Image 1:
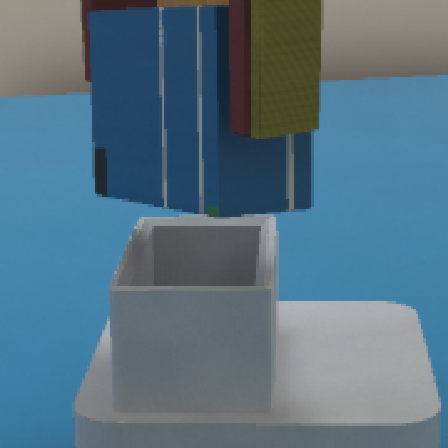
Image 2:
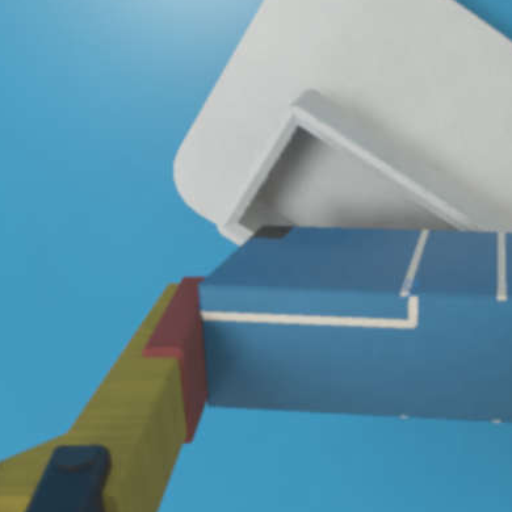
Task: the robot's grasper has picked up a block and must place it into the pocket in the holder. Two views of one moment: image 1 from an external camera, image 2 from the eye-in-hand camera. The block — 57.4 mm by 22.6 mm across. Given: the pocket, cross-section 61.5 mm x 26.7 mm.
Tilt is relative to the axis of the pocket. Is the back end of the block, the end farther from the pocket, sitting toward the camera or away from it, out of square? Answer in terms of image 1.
Away from it

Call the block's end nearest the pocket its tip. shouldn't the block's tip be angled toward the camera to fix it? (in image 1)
no

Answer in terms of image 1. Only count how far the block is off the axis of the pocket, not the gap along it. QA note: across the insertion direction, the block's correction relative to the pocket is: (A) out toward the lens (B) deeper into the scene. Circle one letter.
B

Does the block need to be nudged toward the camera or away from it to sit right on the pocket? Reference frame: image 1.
Away from it

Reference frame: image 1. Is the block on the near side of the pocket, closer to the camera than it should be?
Yes
